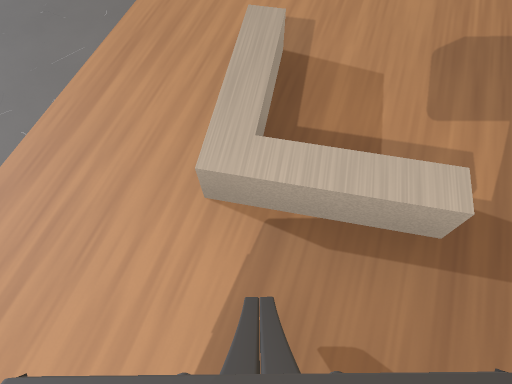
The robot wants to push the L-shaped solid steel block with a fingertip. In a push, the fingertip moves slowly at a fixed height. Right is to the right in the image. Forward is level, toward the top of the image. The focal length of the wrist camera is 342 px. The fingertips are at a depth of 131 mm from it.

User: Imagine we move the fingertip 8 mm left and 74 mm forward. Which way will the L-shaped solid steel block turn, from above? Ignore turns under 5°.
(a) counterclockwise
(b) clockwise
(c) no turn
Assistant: b

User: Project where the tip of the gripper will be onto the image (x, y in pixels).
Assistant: (241, 143)

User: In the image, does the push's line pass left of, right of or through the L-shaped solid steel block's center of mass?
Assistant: Left of it
